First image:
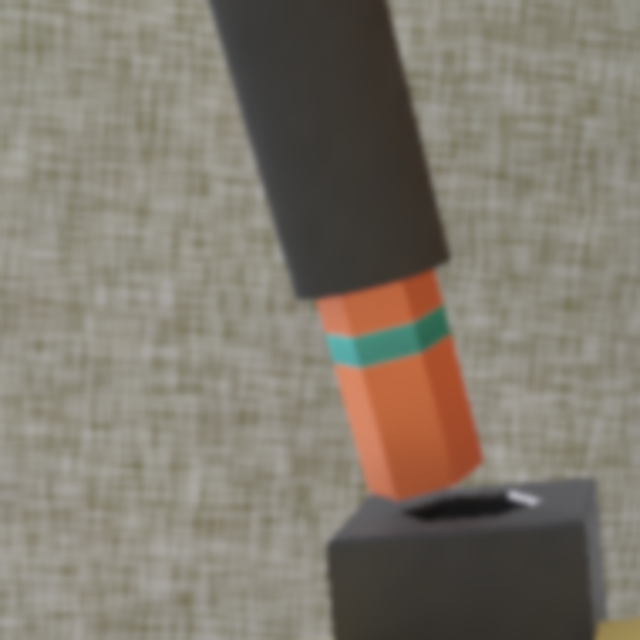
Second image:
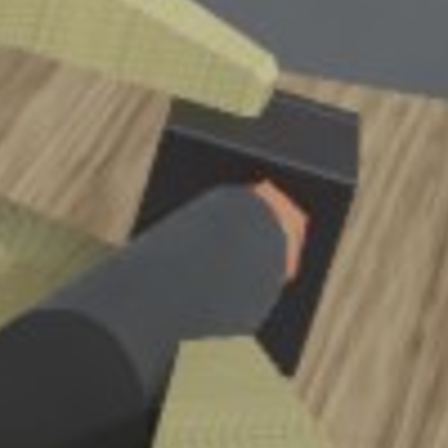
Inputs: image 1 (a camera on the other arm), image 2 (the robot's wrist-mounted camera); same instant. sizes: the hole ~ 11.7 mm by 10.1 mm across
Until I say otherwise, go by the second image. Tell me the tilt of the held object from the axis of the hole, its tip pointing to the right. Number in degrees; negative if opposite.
7.1
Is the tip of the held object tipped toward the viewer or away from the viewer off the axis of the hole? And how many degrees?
Away, 9.7°
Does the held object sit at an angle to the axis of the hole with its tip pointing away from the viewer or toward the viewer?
Away
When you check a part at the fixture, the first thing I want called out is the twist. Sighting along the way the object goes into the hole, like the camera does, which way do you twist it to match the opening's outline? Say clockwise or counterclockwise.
clockwise
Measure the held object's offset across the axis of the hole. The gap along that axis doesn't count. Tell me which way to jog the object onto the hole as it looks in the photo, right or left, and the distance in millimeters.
Left, 2.2 millimeters
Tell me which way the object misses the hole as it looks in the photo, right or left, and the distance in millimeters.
Right, 2.2 millimeters
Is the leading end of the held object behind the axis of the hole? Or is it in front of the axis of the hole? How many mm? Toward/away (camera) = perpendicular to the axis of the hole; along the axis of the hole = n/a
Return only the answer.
In front, 3.4 mm
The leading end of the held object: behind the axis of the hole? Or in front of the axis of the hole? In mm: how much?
In front, 3.4 mm
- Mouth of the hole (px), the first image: [469, 506]
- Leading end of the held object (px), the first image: [427, 478]
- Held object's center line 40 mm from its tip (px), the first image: [308, 37]
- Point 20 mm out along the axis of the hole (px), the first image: [450, 280]
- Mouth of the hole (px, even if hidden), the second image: [229, 253]
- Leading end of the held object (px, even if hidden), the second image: [256, 232]
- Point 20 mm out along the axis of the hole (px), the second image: [215, 327]
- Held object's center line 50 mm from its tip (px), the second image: [161, 324]
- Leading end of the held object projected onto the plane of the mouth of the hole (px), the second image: [258, 224]
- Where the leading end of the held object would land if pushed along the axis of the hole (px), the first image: [429, 505]
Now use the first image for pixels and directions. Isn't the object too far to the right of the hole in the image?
No
